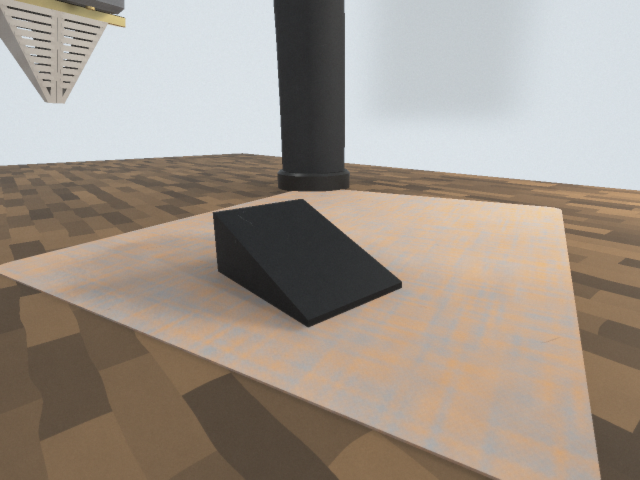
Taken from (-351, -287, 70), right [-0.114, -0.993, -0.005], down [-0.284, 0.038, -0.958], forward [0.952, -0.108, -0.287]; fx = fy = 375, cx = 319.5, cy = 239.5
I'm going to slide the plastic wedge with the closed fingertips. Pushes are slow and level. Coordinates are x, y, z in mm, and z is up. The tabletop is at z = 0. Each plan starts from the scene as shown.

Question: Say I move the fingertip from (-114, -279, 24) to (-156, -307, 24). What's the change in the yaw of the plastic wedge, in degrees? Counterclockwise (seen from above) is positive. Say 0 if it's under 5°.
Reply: -25

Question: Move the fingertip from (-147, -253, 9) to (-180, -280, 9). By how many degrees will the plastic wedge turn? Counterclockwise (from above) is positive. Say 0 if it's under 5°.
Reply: 25

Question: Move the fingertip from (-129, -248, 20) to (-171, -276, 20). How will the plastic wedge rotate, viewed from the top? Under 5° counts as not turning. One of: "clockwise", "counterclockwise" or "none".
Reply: counterclockwise

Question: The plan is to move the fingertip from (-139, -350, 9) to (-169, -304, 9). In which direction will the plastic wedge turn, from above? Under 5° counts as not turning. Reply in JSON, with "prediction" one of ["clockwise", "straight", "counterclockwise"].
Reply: {"prediction": "straight"}

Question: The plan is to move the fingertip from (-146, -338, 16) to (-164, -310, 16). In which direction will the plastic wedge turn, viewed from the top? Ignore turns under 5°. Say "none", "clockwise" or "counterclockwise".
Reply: none
